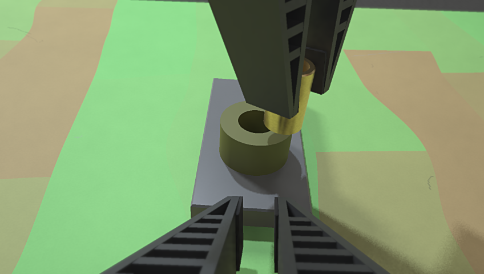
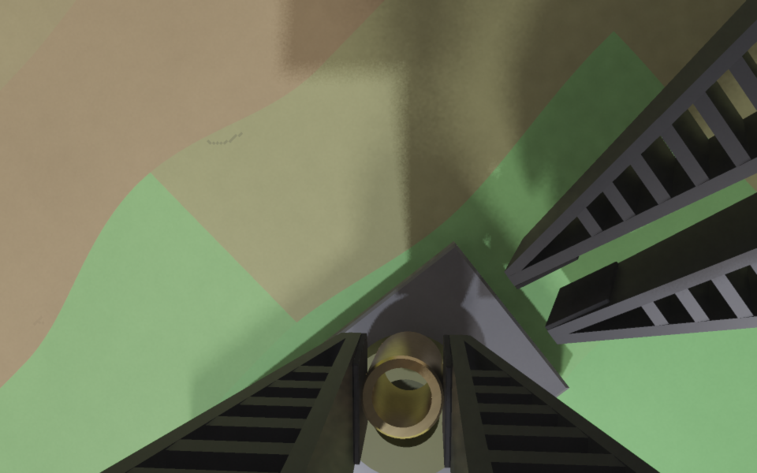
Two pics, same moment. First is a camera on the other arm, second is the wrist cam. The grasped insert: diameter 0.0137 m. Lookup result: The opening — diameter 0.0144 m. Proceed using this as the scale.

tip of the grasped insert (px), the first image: [282, 122]
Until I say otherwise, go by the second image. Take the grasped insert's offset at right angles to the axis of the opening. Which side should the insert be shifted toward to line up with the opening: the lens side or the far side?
the far side
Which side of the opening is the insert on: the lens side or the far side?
the lens side
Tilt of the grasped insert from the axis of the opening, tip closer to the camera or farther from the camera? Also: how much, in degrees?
1 degree farther
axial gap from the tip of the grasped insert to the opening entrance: 6.3 mm
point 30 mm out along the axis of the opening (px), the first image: [265, 48]
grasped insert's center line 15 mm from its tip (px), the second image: [404, 385]
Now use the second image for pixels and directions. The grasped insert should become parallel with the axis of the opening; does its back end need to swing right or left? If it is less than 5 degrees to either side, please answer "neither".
neither
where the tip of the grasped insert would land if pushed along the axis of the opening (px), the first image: [280, 136]
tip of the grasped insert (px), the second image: [408, 365]
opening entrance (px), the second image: [405, 413]
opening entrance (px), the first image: [256, 121]
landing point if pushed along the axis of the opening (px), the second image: [409, 358]
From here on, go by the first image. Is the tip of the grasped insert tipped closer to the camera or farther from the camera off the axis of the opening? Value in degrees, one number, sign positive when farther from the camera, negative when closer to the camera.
0
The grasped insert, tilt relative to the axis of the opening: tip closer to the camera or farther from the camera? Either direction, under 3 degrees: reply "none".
none
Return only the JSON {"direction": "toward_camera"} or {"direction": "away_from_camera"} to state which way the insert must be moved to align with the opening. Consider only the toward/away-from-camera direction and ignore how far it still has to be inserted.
{"direction": "away_from_camera"}
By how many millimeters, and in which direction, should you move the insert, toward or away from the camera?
6.9 mm away from the camera
